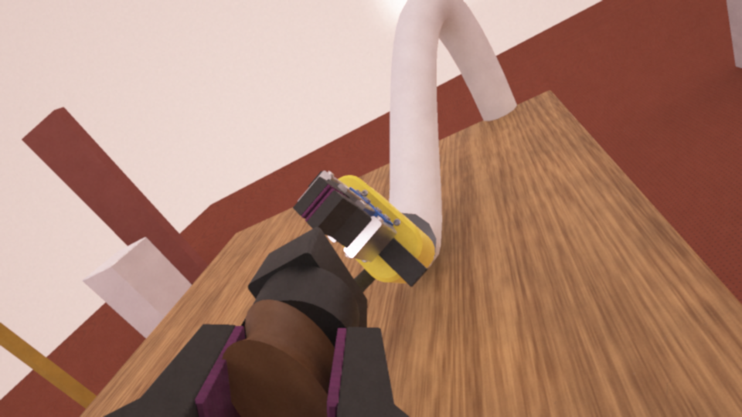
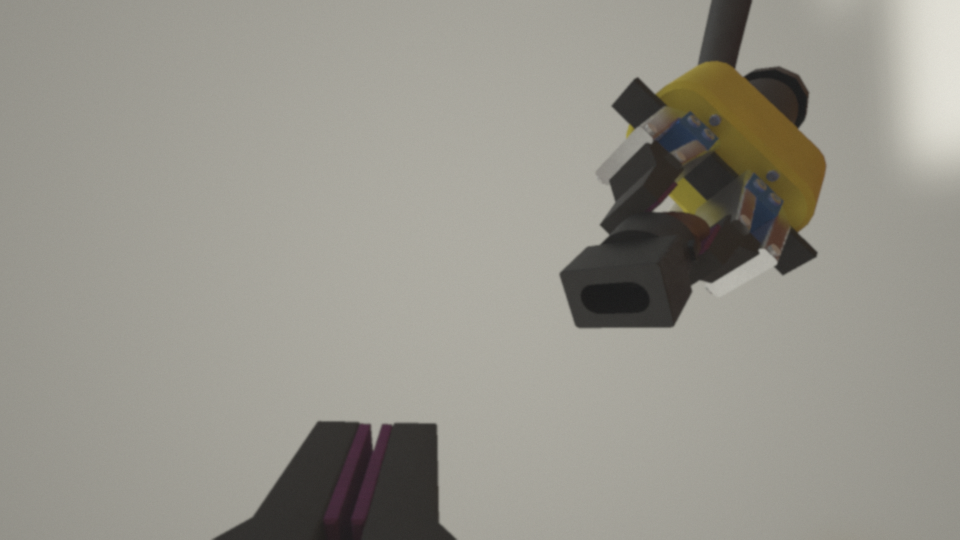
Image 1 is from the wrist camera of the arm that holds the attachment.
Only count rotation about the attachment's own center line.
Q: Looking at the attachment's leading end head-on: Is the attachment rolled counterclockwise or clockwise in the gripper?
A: clockwise
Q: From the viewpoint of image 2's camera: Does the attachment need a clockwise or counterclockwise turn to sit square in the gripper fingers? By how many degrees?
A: counterclockwise, 31.0°
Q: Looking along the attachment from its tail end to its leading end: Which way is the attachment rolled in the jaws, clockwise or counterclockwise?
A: counterclockwise
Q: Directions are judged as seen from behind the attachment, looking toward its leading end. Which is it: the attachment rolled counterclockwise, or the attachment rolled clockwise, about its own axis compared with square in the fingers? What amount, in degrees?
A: counterclockwise, 31.0°
